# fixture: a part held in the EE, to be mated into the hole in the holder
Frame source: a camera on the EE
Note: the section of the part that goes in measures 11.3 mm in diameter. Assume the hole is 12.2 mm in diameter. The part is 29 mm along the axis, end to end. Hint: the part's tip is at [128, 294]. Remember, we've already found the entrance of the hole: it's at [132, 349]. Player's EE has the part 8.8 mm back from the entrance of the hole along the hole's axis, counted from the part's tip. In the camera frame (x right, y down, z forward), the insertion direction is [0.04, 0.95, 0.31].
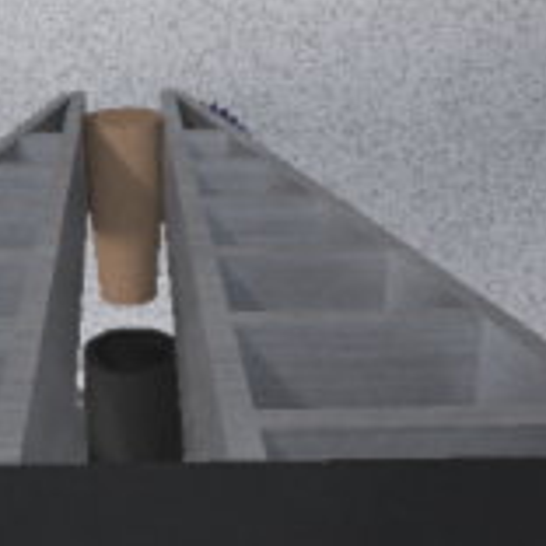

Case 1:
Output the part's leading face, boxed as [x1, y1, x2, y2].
[100, 283, 156, 306]

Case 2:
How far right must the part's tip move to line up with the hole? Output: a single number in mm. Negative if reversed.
+0.2

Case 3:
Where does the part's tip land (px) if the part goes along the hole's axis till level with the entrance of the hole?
[130, 344]

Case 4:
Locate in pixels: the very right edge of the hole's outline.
[170, 348]

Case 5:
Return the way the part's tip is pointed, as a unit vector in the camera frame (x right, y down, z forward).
[0.04, 0.96, 0.28]

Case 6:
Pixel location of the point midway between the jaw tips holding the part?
[123, 145]

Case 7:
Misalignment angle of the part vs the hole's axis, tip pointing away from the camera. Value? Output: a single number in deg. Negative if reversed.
-2

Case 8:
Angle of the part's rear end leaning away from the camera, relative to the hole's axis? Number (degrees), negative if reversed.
+2
